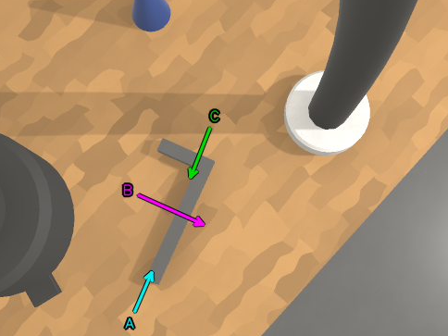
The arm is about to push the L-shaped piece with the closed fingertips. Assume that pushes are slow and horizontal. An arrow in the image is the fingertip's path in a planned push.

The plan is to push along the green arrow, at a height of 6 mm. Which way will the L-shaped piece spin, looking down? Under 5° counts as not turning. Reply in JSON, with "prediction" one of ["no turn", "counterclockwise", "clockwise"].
{"prediction": "no turn"}
